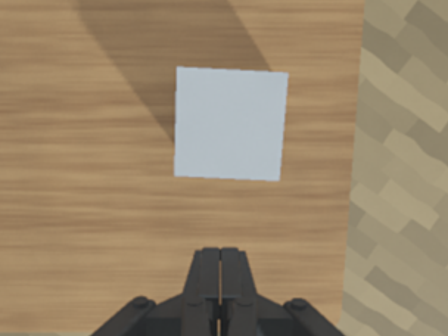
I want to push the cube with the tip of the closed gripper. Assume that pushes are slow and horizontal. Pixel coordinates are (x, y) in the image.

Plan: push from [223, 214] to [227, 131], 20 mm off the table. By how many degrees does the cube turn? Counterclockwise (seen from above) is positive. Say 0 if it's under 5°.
0
